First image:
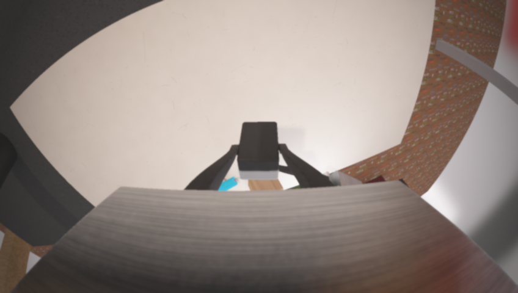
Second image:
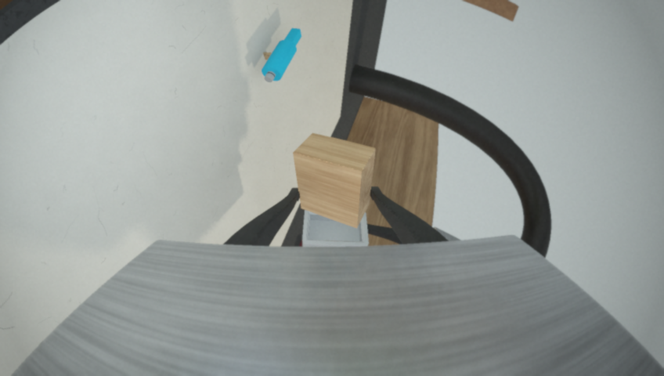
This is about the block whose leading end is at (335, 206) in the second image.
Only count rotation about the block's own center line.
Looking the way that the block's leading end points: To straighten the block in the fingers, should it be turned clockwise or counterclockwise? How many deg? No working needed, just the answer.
26 degrees counterclockwise
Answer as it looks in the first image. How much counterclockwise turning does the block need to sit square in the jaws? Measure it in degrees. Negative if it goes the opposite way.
-26
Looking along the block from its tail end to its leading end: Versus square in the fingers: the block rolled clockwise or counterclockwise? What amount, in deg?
26 degrees clockwise
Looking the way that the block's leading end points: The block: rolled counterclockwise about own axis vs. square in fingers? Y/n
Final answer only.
no
